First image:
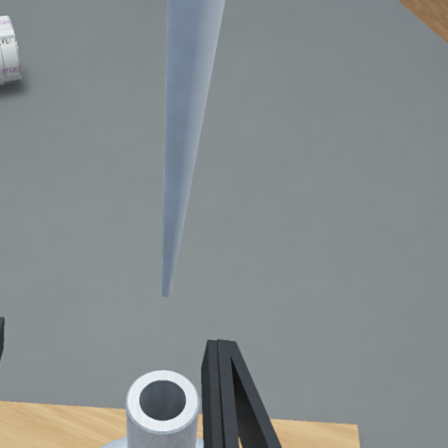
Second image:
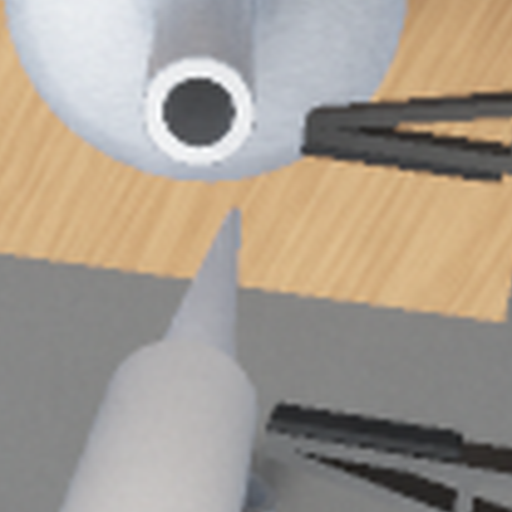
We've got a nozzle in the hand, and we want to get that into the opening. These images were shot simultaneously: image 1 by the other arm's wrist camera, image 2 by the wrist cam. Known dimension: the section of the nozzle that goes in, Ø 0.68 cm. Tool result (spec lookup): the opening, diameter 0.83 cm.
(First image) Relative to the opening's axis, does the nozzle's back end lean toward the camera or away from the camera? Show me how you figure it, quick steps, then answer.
Tip at (165,293)
30 mm back along its center line: (184,108)
If it were straight, that would be at (170,119)
The difference has a component of 12.8 px away from the camera
At about 5.28 px/mm, that's 12.8 / 5.28 = 2.4 mm
Its back end leans asin(2.4 / 30) = 5° that way, so its tip points toward the camera
So: Away
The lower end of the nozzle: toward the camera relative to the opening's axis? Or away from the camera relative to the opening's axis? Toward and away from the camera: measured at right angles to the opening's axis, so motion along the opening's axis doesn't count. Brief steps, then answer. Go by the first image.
The first image: tip at (165,293), opening at (162,399)
The second image: tip at (235,213), opening at (198,112)
Let g be the gap along the axis, d the offset away from the first image's camera, and s the offset to the right in the first image
s ≈ 0.1 mm
In the first image it looks 14.4 mm out along the axis: 0.53 g + 0.85 d = 14.4
In the second image it looks 4.1 mm across the axis (right is positive): -1.0 d + 0.03 s = 4.1
Solving: g = 33.7 mm, d = -4.1 mm
So: Toward
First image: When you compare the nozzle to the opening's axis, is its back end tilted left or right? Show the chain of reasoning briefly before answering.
Tip at (165,293)
30 mm back along its center line: (184,108)
If it were straight, that would be at (170,119)
The difference has a component of 14.5 px right
At about 8.87 px/mm, that's 14.5 / 8.87 = 1.6 mm
Its back end leans asin(1.6 / 30) = 3° that way, so its tip points left
So: Right
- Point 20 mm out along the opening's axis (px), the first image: (164,329)
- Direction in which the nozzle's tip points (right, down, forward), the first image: [-0.09, 0.77, 0.64]
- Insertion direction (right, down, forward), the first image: [-0.04, 0.71, 0.70]
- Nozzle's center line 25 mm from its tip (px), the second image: (213,294)
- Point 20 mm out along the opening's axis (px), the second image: (195,167)
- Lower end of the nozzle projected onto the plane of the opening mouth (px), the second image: (235,115)
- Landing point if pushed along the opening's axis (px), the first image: (162,420)
